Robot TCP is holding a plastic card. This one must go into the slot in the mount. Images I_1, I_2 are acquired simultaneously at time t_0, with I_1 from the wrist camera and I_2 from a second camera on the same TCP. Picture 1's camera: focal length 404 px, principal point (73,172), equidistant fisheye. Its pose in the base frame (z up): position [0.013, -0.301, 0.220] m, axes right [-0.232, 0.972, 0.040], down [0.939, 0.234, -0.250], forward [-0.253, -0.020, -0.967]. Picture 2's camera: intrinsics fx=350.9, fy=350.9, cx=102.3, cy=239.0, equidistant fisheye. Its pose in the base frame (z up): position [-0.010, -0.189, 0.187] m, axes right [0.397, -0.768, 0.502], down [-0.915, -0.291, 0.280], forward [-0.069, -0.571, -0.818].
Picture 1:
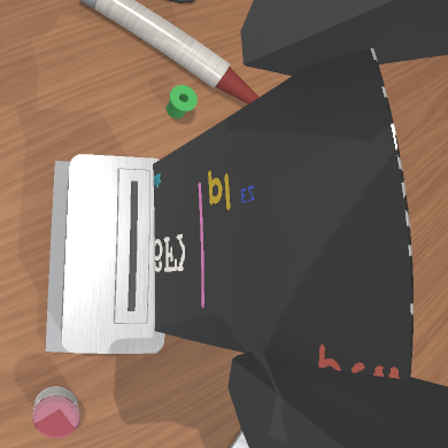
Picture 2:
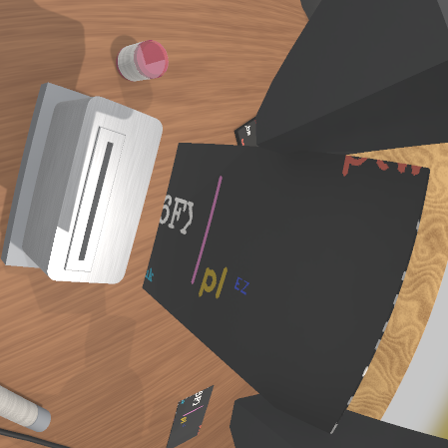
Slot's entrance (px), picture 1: (133,245)
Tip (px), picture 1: (155,246)
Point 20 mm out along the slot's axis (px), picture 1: (143,241)
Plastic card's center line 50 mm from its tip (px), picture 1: (257,226)
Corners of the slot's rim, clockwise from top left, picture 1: (130,180), (137,181), (135,311), (127,311)
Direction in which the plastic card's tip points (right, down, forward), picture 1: [-0.25, 0.24, 0.94]
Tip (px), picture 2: (161,216)
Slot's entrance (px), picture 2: (95,202)
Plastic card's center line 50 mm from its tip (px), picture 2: (257,260)
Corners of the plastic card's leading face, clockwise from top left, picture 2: (177,146), (179,146), (144,284), (142,284)
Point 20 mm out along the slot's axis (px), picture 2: (119,211)
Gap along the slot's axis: 44.5 mm
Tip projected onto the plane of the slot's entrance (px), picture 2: (99,194)
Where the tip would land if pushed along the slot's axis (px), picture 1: (130,253)
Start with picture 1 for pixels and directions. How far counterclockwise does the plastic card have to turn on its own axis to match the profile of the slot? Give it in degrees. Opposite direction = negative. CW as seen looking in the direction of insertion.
-2
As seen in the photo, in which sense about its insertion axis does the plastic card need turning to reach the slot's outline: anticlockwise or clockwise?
clockwise
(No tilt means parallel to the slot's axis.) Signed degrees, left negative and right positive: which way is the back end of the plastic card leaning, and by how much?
+12°
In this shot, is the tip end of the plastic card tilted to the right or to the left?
It's tilted to the left.
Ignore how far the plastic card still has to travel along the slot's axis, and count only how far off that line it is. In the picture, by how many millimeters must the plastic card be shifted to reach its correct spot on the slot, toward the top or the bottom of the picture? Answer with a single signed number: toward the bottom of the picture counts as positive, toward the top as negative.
-3.7 mm
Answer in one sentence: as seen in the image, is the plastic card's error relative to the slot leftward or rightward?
Its error is leftward.
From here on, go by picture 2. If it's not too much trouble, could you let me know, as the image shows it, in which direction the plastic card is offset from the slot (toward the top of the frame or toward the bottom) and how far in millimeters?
Toward the top of the frame, 3.8 mm
